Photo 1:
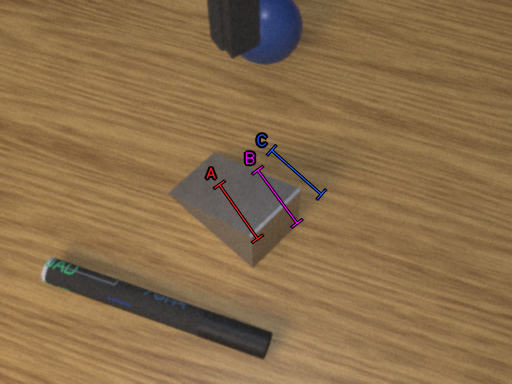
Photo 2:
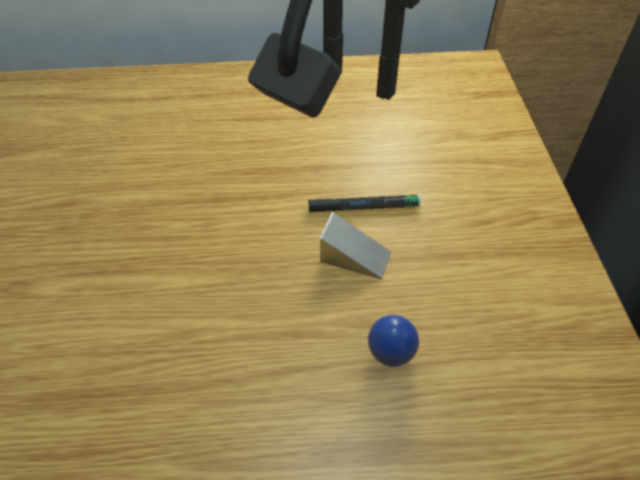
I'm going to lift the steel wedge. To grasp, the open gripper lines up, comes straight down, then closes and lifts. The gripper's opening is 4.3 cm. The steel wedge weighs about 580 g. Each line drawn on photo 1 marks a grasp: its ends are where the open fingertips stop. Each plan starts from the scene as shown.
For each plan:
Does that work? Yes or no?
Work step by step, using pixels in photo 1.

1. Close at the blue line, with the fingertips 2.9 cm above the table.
Open fingertips: (271, 150) and (321, 194)
Way in: clear.
Between the pads: nothing. They close 0.7 cm to the side of it.
Answer: No

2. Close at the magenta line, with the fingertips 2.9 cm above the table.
Open fingertips: (257, 170) and (297, 223)
Way in: clear.
The fingers overlap it by 1.5 cm from their tips.
They meet a corner or a slope.
That's too steep for friction to hold.
Answer: No
